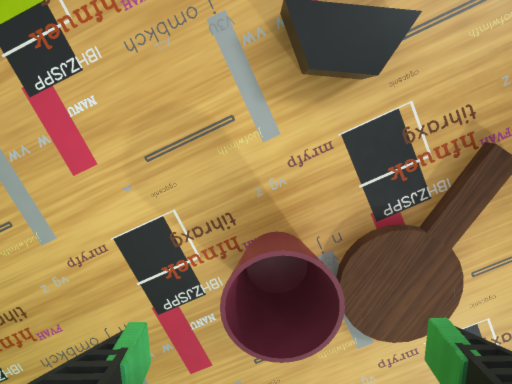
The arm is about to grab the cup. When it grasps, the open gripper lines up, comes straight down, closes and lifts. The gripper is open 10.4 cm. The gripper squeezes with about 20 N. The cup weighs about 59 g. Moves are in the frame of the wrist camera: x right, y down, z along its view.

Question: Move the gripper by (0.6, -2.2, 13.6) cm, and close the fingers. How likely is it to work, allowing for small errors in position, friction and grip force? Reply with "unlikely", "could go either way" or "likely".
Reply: unlikely

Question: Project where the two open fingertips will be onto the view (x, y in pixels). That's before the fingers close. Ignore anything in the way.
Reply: (210, 238) and (349, 236)
